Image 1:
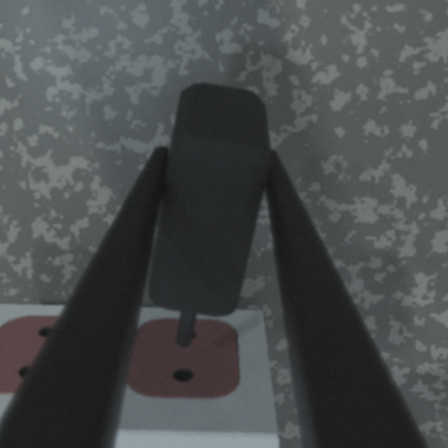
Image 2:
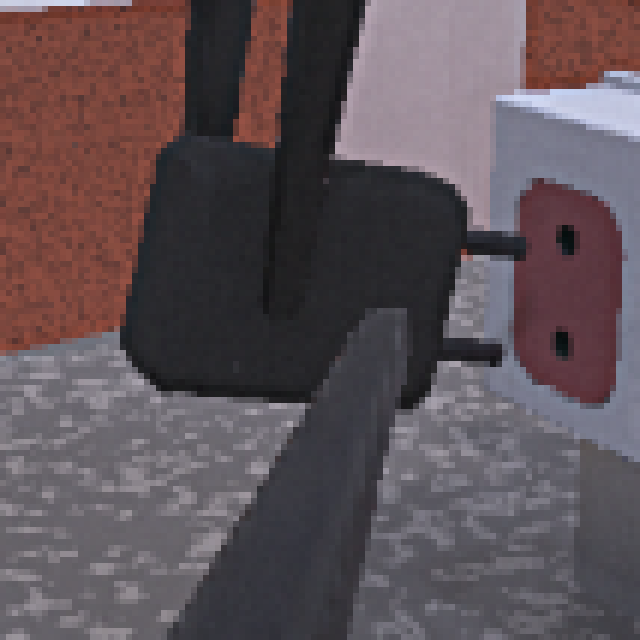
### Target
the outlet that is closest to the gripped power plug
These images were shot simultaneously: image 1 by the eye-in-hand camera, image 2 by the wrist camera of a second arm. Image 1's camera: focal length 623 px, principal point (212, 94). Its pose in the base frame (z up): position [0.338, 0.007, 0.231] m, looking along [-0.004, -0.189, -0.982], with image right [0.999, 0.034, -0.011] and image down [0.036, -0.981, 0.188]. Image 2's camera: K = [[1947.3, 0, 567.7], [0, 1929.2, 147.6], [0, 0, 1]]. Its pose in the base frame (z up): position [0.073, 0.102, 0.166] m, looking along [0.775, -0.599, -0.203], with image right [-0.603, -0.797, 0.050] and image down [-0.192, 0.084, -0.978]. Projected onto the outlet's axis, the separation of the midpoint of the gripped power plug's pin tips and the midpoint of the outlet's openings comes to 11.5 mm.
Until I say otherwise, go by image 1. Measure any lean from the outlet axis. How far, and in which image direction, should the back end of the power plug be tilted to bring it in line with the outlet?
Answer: 8° to the left
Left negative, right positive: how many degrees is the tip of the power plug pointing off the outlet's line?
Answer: -8°
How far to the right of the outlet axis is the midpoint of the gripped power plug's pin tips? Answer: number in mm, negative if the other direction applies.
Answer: 0.0
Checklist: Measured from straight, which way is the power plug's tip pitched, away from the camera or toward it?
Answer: The tip is pitched 12° away from the camera.
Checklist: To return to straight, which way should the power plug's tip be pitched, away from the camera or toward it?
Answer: The tip should be pitched 12° toward the camera.
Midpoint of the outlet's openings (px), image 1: (185, 353)
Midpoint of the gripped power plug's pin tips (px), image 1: (185, 316)
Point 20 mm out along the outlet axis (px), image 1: (186, 288)
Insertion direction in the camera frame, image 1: [-0.02, 0.98, 0.19]
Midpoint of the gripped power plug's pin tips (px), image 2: (511, 301)
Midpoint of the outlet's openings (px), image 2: (564, 292)
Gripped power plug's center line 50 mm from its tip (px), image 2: (239, 269)
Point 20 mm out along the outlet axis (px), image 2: (471, 308)
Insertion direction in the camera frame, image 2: [0.79, -0.09, 0.61]
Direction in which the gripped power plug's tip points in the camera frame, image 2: [0.84, 0.14, 0.52]
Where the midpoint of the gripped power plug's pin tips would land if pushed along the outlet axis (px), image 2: (564, 292)
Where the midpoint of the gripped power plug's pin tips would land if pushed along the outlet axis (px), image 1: (185, 353)
